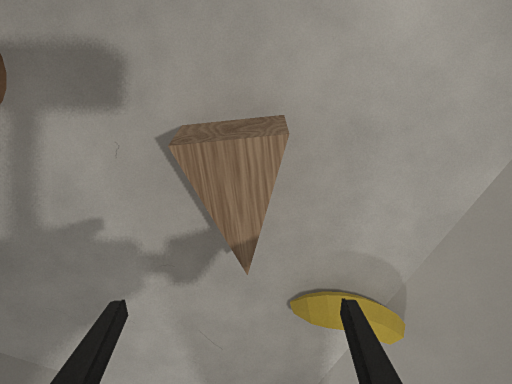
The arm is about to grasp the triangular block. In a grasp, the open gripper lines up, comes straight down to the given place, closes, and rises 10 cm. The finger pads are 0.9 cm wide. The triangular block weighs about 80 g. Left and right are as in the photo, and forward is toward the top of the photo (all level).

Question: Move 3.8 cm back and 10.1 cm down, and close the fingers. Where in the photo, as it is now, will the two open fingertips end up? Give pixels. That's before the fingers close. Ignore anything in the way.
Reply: (180, 244) and (304, 243)

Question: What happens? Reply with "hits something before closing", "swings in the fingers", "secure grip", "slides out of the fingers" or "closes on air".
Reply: secure grip

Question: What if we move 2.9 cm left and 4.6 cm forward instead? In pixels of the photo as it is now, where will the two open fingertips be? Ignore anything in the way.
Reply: (25, 208) and (271, 206)

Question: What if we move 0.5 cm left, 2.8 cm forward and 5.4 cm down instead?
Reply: (142, 188) and (314, 187)

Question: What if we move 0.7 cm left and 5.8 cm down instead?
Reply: (148, 231) and (306, 230)
